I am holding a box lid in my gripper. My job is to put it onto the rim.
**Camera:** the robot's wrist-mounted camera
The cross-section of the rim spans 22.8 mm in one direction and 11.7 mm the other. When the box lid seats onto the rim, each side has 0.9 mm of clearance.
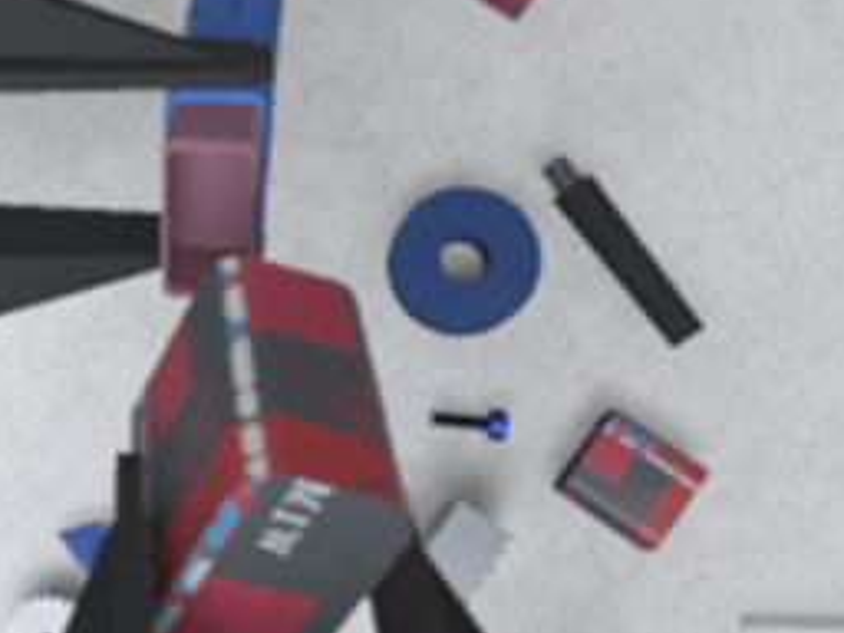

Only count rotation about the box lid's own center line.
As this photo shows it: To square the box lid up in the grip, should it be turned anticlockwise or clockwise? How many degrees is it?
anticlockwise, 20.1°
